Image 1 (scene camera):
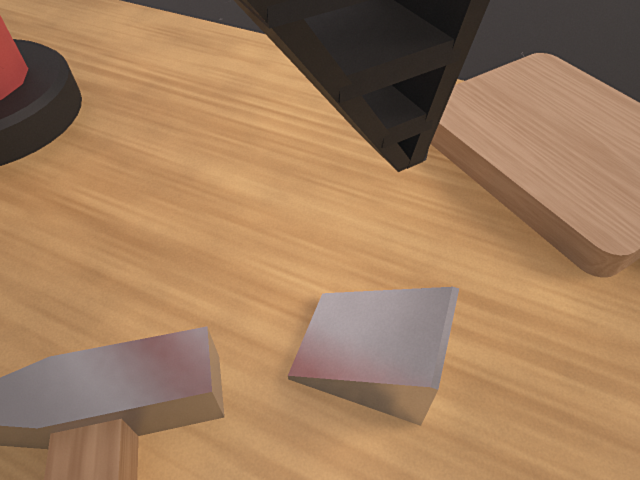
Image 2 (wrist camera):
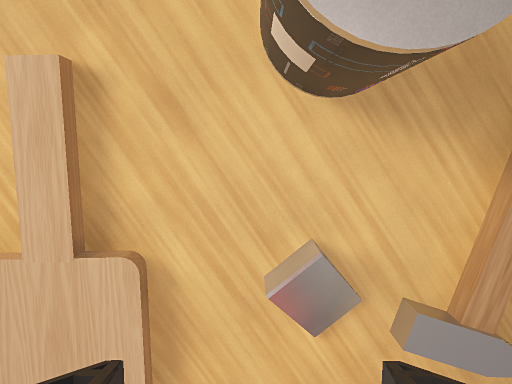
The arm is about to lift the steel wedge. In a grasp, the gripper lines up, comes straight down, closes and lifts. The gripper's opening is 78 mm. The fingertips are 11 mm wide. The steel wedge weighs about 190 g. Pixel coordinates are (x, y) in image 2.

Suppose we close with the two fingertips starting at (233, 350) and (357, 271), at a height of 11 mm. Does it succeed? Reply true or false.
true
